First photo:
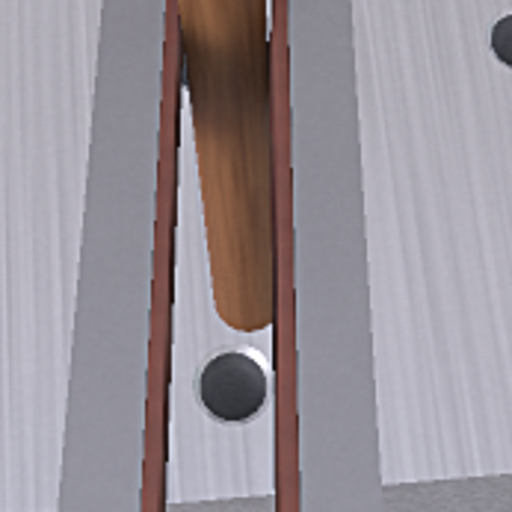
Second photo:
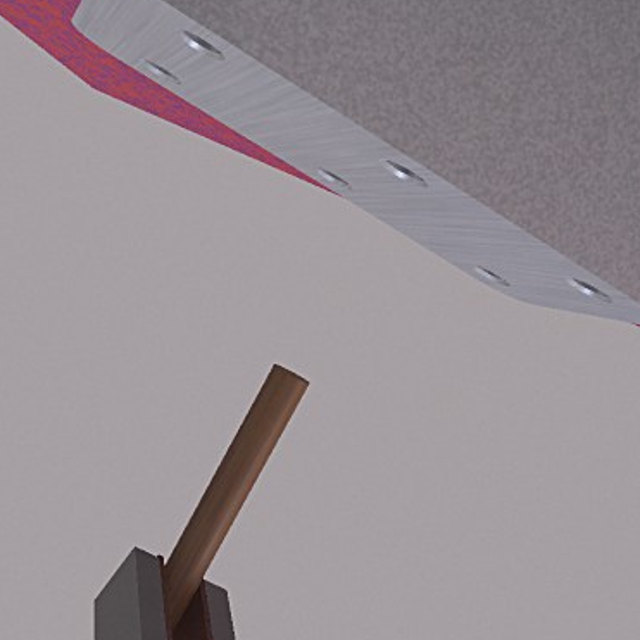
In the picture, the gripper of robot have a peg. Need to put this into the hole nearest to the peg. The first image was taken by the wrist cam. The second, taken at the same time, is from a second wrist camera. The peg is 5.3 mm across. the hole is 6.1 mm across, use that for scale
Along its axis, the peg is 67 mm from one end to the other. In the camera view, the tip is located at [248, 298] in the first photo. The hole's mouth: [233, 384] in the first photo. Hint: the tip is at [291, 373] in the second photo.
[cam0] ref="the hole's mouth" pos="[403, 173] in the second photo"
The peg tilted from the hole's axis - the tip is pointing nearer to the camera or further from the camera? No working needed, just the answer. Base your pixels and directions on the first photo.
nearer
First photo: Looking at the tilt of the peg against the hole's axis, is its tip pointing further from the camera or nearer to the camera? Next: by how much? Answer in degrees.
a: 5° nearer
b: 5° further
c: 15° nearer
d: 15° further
a
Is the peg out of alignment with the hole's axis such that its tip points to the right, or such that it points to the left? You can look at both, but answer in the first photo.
right
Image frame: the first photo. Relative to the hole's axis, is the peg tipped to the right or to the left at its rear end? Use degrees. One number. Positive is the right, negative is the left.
-3
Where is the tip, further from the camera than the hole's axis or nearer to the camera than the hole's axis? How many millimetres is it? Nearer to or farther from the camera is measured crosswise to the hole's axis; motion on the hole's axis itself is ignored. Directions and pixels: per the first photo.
nearer, 2.7 mm
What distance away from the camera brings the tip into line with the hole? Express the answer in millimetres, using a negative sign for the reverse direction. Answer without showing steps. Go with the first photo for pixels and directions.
2.7
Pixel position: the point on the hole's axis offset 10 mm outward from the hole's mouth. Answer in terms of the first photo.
[234, 347]
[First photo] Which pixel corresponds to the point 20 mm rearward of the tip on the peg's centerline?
[237, 175]
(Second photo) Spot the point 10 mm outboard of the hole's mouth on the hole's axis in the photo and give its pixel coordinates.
[365, 240]
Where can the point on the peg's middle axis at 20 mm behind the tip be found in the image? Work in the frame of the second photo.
[220, 504]
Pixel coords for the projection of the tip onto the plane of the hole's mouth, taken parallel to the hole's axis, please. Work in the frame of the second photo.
[407, 170]
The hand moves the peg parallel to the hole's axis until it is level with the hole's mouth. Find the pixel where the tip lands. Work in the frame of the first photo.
[243, 415]
